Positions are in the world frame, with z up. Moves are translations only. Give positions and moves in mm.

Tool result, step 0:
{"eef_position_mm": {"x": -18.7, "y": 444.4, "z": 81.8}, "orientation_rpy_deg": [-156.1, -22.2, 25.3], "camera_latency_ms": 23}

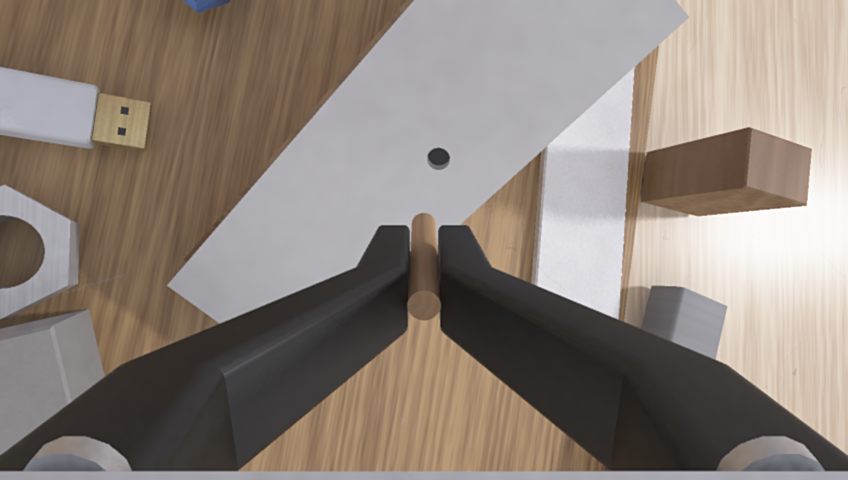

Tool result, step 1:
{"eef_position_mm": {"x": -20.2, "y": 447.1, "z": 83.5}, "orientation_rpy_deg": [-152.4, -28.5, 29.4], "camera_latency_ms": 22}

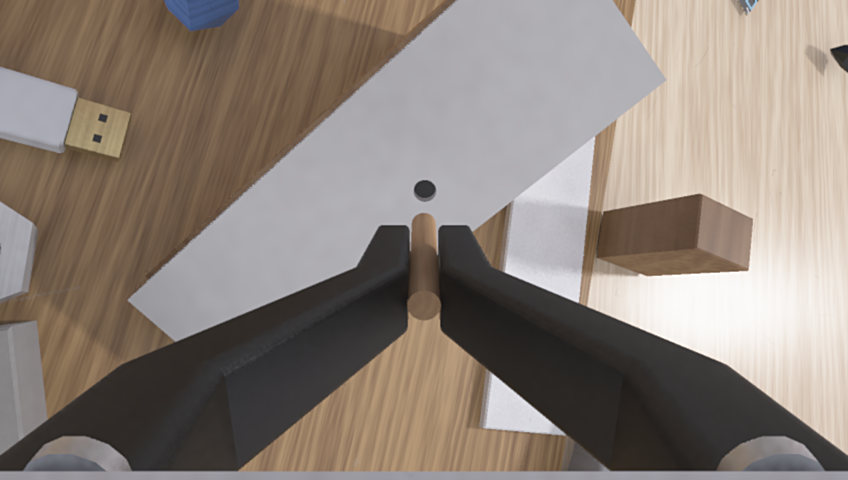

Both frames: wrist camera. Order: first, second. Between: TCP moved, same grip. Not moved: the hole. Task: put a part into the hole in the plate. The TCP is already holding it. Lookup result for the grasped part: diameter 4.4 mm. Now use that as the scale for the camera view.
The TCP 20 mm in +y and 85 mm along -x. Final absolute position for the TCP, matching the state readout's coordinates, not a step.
{"x": -105.2, "y": 467.1, "z": 83.5}
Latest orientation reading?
[-152.4, -28.5, 29.4]
